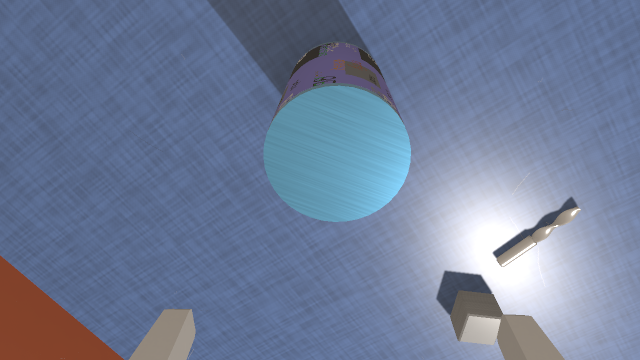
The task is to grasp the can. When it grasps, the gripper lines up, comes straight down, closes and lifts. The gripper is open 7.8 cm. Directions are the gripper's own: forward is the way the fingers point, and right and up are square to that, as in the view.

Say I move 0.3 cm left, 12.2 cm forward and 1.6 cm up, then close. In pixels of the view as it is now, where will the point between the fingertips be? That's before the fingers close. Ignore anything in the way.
(334, 115)

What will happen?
It's held firmly, and lifts cleanly.
